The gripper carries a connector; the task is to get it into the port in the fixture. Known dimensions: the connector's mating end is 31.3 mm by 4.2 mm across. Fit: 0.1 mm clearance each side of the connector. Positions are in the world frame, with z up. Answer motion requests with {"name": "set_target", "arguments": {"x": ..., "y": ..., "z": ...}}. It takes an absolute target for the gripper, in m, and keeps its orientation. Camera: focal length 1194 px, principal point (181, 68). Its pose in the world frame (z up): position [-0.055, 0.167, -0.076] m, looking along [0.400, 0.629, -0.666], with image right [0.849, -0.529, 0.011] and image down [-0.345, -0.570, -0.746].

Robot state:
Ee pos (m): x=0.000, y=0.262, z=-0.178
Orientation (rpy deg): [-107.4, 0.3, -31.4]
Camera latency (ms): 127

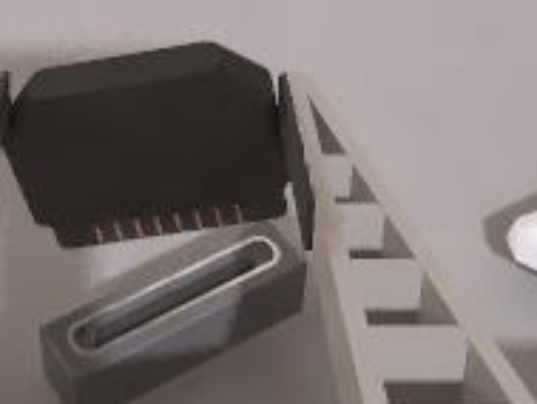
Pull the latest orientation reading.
[-107.4, 0.3, -31.4]
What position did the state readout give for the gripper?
x=0.000, y=0.262, z=-0.178
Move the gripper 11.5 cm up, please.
{"name": "set_target", "arguments": {"x": 0.000, "y": 0.262, "z": -0.063}}
